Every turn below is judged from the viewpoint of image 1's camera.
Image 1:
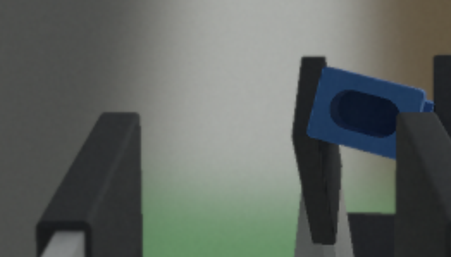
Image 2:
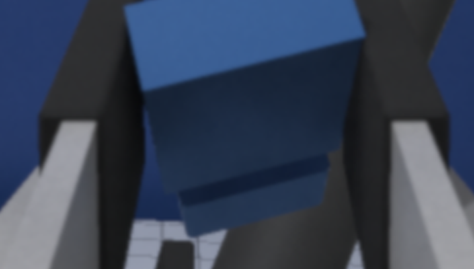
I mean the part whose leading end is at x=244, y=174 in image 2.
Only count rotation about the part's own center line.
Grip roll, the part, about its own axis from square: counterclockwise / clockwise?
clockwise
